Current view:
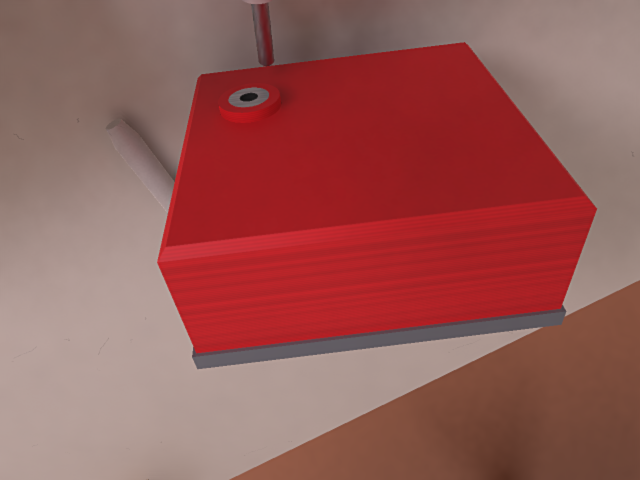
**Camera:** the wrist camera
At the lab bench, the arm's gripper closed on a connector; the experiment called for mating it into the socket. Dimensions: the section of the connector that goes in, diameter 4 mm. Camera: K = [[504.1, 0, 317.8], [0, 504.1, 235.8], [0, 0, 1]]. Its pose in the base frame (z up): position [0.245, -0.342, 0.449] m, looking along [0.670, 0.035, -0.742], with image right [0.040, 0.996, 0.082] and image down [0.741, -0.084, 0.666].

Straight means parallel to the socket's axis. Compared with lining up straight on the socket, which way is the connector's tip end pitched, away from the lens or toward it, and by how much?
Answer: Away from the lens, 12°

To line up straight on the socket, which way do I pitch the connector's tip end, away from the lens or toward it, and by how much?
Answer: Toward the lens, 12°

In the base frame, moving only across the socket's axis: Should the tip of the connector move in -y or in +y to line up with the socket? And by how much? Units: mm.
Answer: -y, 4.9 mm

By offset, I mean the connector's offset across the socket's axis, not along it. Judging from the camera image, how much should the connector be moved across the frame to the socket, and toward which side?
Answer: 5.9 mm toward the left

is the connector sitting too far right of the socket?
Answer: yes

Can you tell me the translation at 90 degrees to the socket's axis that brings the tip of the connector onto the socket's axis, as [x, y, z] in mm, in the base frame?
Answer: [0.2, -4.9, 11.4]

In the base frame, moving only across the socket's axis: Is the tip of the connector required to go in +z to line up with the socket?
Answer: Yes

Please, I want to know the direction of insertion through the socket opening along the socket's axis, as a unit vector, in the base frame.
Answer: [1.00, 0.05, 0.00]

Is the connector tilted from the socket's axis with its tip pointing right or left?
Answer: Left

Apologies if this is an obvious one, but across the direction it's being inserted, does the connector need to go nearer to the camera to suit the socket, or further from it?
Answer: nearer

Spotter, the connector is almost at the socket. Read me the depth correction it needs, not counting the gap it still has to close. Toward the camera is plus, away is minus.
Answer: +11.0 mm

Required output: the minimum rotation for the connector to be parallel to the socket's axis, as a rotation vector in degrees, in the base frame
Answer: [1, -12, 3]

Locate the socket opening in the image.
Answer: [248, 97]

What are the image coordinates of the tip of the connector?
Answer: [266, 62]

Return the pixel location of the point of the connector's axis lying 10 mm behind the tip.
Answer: [262, 26]

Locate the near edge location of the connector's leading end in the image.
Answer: [267, 66]

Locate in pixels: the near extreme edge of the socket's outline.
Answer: [249, 101]

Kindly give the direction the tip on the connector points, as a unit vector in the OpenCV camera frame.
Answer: [0.02, 0.59, 0.80]

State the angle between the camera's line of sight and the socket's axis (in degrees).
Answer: 64°

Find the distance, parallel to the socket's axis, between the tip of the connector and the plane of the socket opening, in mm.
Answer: 3.1 mm

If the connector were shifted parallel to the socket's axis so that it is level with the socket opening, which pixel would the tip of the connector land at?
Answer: [268, 74]

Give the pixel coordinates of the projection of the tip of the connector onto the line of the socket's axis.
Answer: [246, 85]

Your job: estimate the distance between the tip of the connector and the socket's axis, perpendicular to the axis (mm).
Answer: 12.5 mm
